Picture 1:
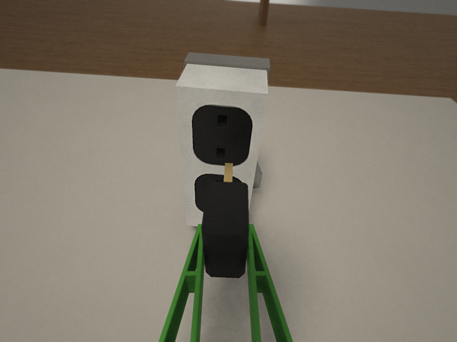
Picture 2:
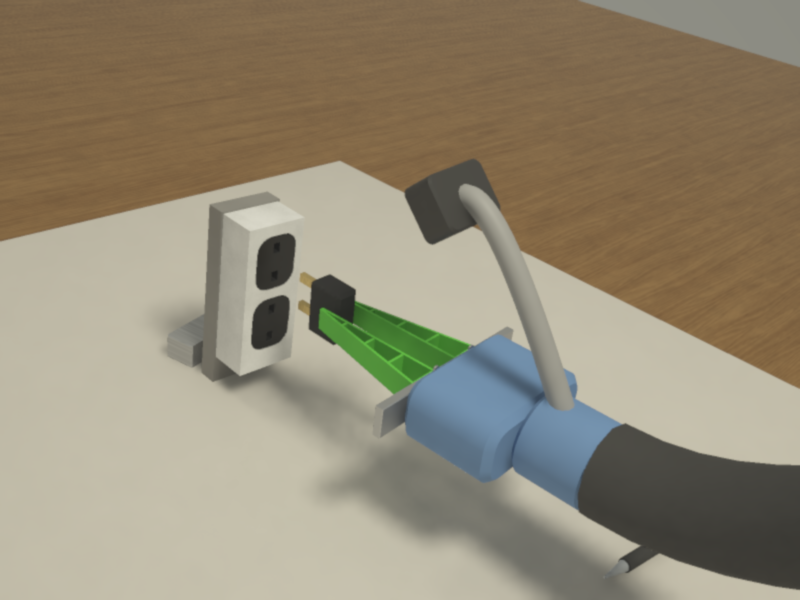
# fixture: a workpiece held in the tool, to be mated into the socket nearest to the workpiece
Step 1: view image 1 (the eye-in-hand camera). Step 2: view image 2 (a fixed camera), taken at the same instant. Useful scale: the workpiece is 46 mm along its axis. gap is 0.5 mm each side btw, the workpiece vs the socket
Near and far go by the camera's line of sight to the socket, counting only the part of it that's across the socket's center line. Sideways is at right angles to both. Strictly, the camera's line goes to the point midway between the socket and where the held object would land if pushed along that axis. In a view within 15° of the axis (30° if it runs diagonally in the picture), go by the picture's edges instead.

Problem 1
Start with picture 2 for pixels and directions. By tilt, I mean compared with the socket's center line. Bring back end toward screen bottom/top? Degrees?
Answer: Toward screen bottom, 2°

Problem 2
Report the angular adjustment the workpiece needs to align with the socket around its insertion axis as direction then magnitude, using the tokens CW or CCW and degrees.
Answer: CW 3

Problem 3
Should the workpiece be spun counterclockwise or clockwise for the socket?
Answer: Clockwise

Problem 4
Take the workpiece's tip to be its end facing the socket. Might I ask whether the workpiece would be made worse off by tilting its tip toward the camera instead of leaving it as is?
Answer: Yes

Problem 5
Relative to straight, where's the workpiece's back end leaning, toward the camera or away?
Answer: It's leaning away from the camera.

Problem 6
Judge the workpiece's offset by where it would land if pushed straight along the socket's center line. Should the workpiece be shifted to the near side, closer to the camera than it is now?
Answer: Yes

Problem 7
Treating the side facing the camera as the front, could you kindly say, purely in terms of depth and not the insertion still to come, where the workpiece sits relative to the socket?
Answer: Behind it

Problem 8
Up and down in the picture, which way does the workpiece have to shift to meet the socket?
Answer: Up

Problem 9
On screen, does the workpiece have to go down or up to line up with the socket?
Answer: Up

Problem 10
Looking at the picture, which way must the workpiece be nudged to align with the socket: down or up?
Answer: Up
